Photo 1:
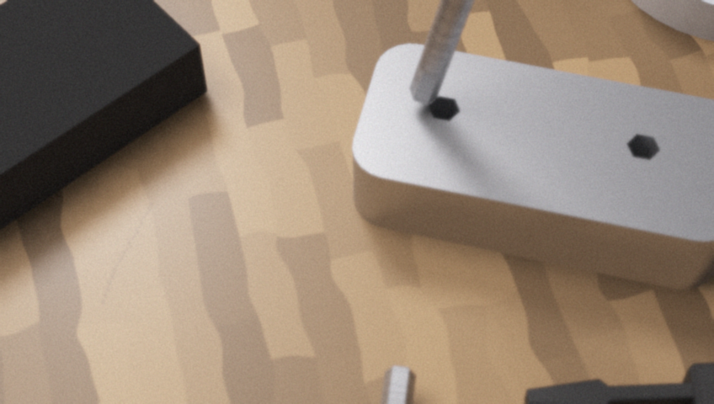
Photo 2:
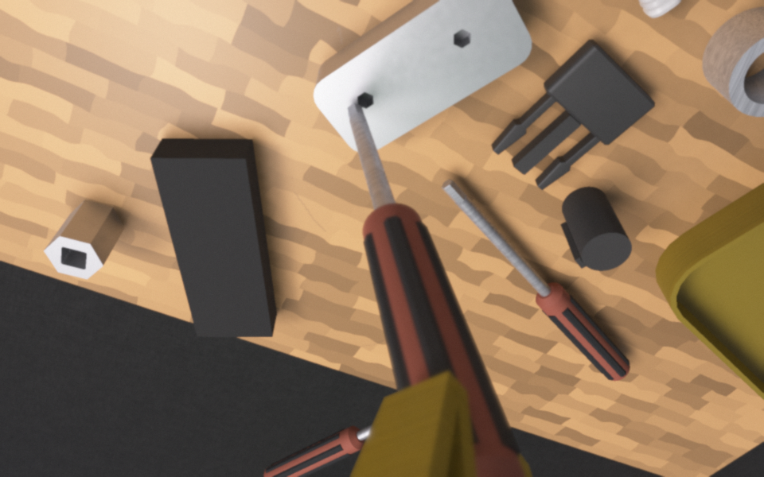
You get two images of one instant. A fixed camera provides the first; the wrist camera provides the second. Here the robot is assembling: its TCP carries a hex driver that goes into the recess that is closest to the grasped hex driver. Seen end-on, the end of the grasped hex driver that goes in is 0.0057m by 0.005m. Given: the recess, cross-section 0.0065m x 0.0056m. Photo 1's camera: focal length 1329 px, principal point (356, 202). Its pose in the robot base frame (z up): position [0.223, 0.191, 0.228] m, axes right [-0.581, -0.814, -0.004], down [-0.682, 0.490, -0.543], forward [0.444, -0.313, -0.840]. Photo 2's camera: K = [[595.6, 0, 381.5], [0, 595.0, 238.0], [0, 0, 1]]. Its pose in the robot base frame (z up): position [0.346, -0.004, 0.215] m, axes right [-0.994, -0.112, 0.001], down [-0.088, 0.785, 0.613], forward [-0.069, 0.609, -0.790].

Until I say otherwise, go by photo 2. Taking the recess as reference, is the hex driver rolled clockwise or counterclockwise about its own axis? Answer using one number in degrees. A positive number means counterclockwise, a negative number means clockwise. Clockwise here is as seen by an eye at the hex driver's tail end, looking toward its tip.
-1.0
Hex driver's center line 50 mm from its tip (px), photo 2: (374, 171)
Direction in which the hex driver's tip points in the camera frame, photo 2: [-0.15, -0.53, 0.84]
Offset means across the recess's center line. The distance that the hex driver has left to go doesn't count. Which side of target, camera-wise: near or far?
Far.
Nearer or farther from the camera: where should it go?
nearer
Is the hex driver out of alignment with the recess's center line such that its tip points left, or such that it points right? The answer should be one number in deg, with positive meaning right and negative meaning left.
-8.0
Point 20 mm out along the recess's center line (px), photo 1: (449, 42)
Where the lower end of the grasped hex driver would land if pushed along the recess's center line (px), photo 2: (354, 106)
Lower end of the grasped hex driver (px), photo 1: (422, 94)
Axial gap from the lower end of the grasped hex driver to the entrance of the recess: 3 mm
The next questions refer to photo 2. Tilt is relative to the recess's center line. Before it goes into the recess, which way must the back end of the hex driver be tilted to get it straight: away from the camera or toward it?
The back end must be tilted 6.3° away from the camera.
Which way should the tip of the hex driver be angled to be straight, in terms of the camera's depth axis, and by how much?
Toward the camera, 6.3°
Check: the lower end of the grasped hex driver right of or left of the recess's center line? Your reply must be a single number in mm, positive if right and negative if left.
-4
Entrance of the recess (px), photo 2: (365, 100)
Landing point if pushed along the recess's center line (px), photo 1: (422, 103)
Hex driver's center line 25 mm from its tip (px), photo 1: (452, 14)
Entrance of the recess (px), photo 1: (444, 108)
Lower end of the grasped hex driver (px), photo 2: (354, 110)
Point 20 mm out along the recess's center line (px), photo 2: (364, 126)
